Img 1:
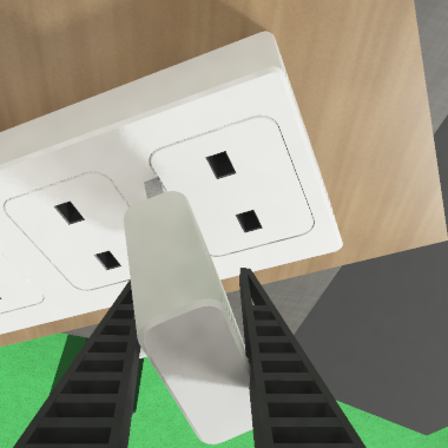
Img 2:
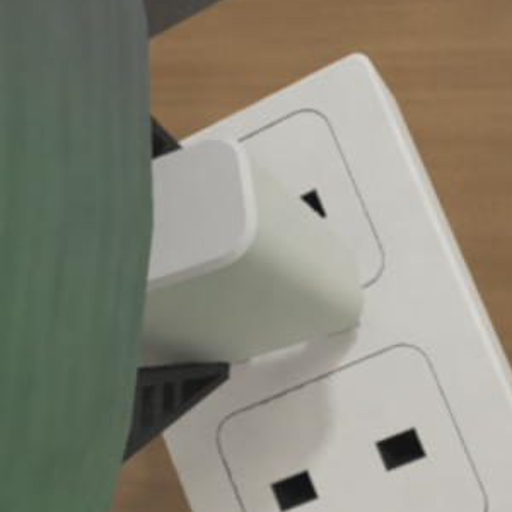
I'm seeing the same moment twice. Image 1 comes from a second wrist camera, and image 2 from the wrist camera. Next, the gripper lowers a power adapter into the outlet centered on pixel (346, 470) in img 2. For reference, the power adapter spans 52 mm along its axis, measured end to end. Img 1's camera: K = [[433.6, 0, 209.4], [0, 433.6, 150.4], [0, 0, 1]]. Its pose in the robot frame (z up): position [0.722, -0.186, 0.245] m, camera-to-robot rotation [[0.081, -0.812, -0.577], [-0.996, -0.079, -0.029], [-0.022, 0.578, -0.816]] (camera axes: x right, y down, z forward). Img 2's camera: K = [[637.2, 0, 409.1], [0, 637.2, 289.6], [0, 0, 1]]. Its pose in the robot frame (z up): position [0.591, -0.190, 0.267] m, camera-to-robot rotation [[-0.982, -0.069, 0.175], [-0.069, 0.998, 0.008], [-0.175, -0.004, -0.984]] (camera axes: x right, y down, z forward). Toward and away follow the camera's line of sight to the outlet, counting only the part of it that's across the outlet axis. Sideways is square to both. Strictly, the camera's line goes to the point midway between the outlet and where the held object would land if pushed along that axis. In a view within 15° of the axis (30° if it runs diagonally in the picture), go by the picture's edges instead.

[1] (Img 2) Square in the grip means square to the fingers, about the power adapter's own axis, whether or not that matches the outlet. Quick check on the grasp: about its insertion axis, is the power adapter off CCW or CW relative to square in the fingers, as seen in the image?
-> CCW
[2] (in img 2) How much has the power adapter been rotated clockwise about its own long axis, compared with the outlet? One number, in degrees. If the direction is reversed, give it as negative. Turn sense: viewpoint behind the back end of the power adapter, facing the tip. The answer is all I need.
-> 7
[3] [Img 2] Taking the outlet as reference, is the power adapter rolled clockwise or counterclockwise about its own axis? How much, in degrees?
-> Clockwise, 7 degrees
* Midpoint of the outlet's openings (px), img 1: x=89, y=237
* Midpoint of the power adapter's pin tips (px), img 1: x=167, y=216
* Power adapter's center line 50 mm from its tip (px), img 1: x=209, y=374
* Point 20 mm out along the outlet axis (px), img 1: x=70, y=293
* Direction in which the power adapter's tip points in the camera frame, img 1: [-0.24, -0.47, 0.85]
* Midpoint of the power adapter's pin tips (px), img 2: x=289, y=338
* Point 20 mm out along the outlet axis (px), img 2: x=311, y=506
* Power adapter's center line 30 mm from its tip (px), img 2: x=193, y=296
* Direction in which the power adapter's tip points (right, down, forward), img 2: [0.28, 0.27, 0.92]
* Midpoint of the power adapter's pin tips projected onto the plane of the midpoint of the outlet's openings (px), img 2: x=291, y=337
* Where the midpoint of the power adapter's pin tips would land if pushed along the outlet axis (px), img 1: x=167, y=214
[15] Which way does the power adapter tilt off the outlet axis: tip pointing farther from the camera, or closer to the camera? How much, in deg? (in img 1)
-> Farther, 10 degrees
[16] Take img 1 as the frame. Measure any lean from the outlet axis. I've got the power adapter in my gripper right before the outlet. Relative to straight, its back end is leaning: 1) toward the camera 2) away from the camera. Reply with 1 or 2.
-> 1
